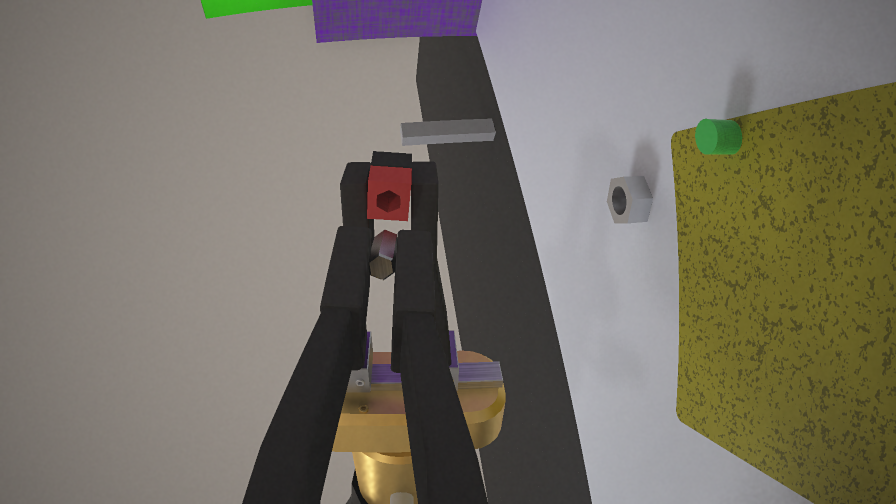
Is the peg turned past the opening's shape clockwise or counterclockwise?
counterclockwise

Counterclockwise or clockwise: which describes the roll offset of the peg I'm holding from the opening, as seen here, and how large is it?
Counterclockwise, 12°.

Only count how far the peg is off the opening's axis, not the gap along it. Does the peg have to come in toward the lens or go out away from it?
in

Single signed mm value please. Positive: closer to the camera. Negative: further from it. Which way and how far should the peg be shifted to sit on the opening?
2.4

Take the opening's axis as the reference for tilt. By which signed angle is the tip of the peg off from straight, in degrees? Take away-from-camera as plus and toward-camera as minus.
+20°

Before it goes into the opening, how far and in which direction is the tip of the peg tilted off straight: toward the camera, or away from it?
20° away from the camera

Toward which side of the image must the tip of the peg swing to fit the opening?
Left

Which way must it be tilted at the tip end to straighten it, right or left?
left
